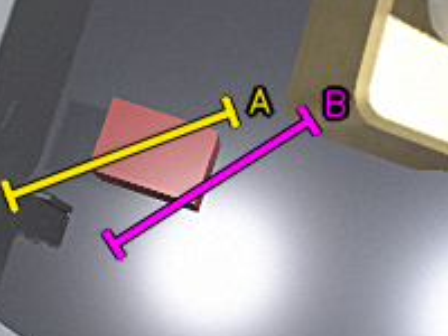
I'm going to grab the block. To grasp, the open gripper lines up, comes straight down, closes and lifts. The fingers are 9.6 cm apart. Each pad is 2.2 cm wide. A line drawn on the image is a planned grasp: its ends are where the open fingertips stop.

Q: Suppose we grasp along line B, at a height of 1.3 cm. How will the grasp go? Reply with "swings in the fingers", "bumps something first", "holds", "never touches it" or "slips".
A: slips
